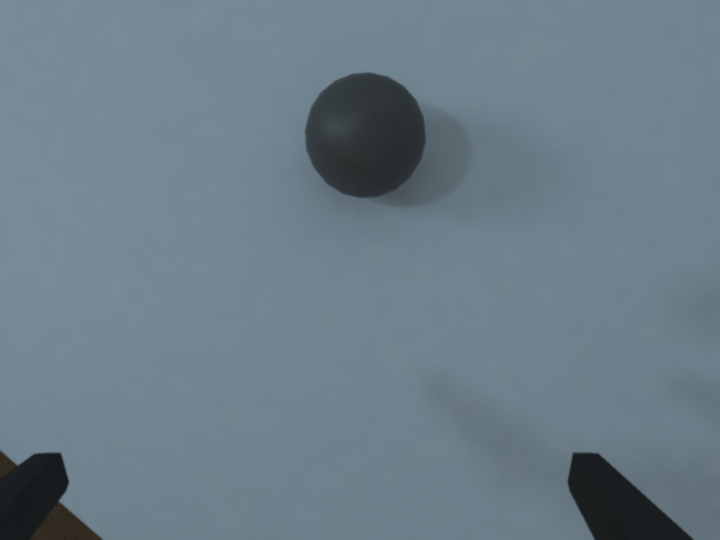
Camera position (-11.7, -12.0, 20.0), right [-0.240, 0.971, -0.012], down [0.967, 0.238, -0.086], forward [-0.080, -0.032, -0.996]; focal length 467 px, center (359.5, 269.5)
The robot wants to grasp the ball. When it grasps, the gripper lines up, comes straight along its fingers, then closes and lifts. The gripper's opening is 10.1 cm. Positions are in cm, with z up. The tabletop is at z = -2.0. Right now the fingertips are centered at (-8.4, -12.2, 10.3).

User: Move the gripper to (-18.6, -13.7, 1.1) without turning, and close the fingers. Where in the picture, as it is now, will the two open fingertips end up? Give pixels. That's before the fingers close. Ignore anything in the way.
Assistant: (242, 139) and (485, 137)

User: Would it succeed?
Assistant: Yes

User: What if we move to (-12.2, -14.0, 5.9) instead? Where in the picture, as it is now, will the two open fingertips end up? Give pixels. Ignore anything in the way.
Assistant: (139, 279) and (472, 278)
